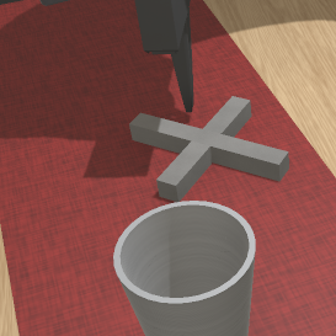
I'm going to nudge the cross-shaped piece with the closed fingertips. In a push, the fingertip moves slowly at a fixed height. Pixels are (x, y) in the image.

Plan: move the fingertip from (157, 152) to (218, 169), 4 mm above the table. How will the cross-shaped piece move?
It slides, and turns counterclockwise by about 25° (seen from above).
